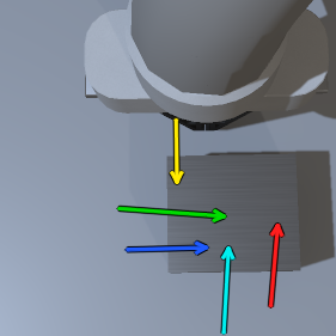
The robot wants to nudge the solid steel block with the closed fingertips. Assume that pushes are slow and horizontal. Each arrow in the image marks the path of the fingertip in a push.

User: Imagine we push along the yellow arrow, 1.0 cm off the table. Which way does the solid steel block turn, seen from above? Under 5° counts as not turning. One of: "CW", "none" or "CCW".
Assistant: CCW
